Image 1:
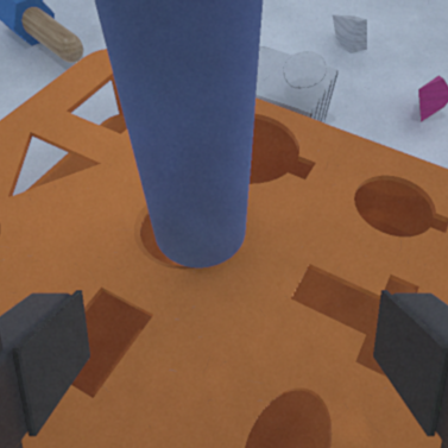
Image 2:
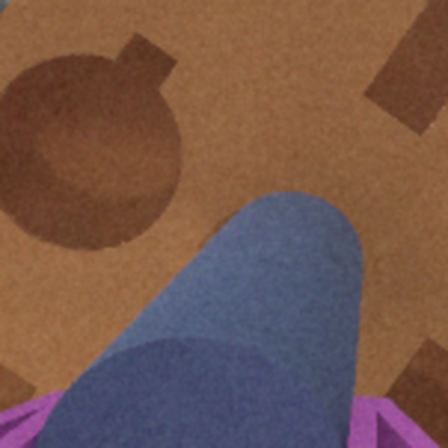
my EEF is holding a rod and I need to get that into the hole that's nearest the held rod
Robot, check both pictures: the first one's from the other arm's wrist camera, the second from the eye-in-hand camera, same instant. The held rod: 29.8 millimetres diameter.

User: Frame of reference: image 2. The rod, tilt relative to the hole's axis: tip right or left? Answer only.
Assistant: Left

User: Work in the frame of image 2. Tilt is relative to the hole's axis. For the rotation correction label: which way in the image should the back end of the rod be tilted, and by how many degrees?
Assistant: Left, 1.6°

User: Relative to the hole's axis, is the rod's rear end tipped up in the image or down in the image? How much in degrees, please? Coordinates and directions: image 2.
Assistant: Down, 1.5°

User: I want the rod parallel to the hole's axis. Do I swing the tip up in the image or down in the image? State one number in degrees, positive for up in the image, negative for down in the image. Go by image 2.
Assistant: -1.5

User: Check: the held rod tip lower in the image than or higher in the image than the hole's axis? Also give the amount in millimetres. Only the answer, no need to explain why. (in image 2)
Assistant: Higher, 5 mm
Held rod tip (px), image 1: [200, 229]
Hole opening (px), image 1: [184, 226]
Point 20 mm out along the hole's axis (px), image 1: [180, 184]
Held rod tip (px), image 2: [290, 263]
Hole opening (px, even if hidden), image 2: [271, 284]
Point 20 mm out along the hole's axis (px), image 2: [257, 304]
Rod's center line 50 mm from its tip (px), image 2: [261, 328]
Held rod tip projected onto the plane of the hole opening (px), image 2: [292, 260]
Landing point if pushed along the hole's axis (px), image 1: [200, 236]
